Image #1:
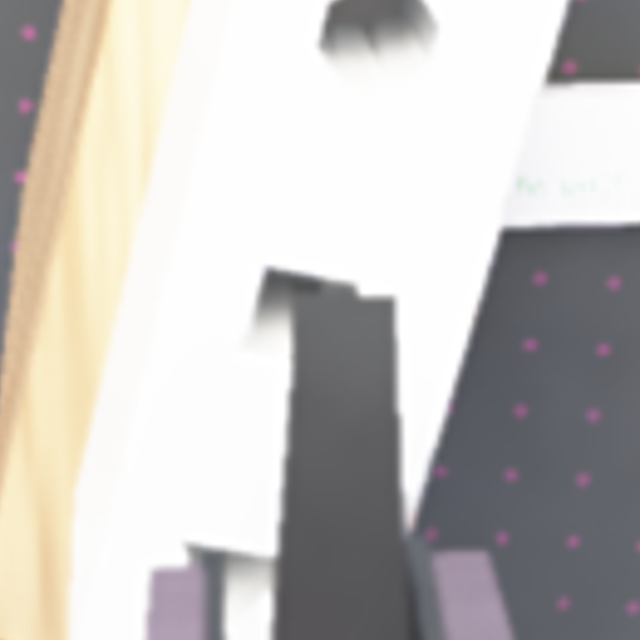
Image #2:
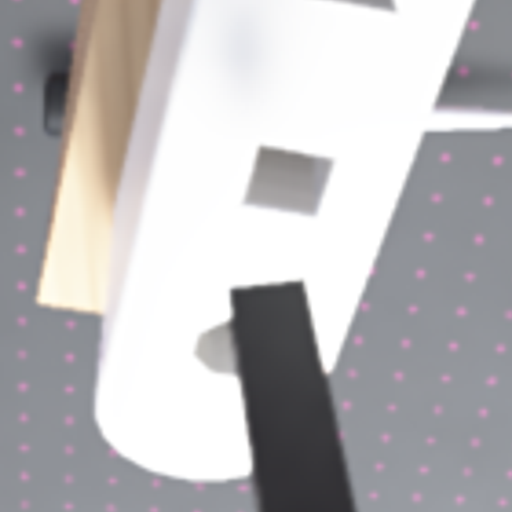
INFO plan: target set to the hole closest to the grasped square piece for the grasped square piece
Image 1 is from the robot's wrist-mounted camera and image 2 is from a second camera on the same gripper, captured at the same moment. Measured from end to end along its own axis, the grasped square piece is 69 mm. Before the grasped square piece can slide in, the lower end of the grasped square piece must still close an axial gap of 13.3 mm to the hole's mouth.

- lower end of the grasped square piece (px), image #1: [347, 340]
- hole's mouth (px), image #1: [302, 320]
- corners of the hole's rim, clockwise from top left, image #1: [265, 266], [362, 285], [338, 374], [242, 355]
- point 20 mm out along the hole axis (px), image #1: [325, 444]
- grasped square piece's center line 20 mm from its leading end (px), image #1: [344, 483]
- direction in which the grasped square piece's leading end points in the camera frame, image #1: [0.10, -0.33, 0.94]
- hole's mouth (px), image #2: [288, 182]
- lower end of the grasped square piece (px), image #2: [267, 309]
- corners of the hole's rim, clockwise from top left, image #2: [258, 144], [337, 158], [316, 218], [240, 205]
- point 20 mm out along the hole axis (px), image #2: [293, 323]
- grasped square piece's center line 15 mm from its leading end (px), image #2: [288, 426]
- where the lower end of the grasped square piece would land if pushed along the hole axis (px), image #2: [265, 218]
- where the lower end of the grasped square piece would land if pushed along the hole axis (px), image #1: [330, 265]
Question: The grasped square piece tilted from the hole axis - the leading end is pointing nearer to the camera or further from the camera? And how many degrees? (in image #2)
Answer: further, 1°
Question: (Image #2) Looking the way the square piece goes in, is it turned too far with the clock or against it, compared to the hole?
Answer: Against it
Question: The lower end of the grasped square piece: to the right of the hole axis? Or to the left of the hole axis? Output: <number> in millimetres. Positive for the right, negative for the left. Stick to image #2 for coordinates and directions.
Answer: -2.4
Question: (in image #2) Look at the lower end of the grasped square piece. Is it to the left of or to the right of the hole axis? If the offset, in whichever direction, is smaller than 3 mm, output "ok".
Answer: ok
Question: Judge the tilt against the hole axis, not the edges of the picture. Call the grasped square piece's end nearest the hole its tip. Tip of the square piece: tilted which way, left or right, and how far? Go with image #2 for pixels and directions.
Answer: 6° to the left
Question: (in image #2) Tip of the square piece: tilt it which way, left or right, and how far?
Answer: 6° to the right
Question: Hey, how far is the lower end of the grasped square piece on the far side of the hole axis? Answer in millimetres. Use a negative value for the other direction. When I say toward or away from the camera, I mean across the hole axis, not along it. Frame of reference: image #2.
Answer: +4.8
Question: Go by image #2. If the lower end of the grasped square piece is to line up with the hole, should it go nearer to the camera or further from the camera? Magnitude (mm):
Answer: nearer, 4.8 mm
